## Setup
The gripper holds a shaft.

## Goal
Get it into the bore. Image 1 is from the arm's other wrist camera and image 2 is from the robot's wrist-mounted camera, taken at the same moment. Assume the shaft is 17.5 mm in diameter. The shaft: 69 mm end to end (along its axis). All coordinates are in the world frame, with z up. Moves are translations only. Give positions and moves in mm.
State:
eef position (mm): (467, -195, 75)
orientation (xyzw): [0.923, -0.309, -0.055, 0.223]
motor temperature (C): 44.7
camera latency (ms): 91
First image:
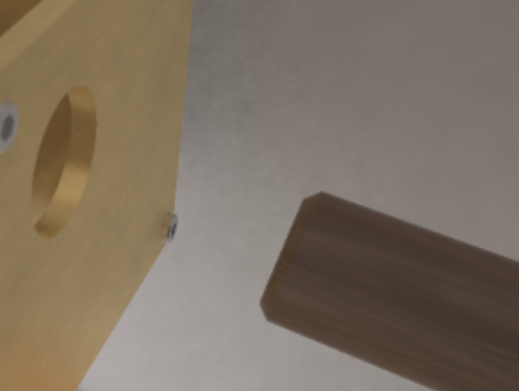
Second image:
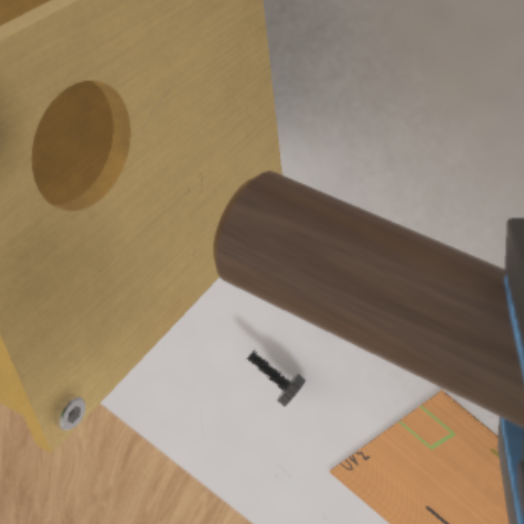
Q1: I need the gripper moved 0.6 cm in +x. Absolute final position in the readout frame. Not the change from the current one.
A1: (473, -195, 75)
